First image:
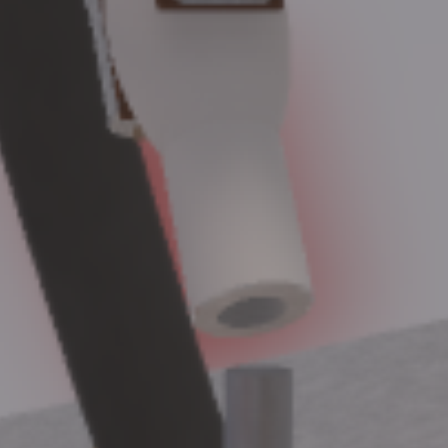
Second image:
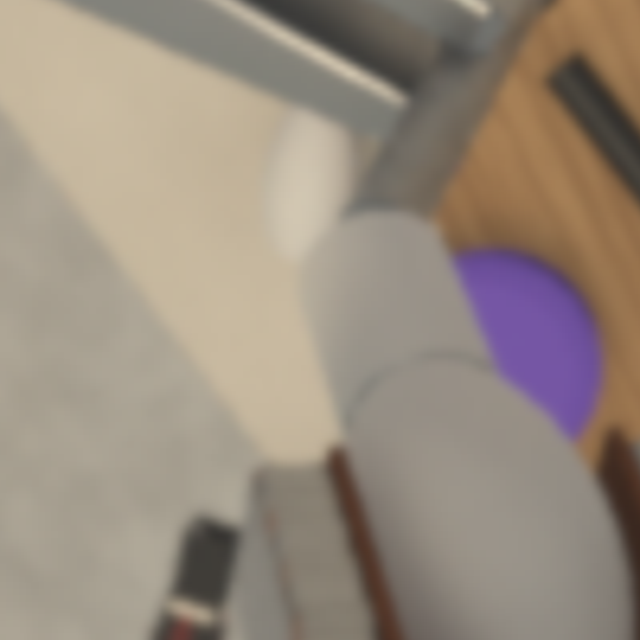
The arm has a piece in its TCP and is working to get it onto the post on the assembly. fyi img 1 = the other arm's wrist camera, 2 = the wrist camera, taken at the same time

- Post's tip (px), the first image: (259, 370)
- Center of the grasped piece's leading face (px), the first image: (253, 312)
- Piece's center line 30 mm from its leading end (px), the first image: (207, 76)
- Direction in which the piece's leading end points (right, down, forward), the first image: [0.18, 0.93, -0.31]
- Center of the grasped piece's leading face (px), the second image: (371, 272)
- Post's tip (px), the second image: (377, 232)
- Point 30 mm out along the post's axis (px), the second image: (259, 432)
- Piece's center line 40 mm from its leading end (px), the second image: (487, 589)
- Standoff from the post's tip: 6.2 mm
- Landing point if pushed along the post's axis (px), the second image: (393, 234)
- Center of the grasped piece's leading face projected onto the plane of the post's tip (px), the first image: (252, 368)
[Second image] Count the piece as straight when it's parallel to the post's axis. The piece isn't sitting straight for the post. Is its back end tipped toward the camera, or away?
Toward
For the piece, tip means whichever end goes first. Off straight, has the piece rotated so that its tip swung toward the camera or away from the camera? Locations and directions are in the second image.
Away from the camera
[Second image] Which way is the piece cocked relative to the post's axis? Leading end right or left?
Left
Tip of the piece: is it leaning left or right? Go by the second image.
Left.
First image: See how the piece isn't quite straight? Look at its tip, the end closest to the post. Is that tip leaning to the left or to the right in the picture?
Right
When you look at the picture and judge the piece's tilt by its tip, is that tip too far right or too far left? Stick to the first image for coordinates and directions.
The tip is too far right.
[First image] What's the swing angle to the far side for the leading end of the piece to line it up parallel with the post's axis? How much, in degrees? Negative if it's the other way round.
30
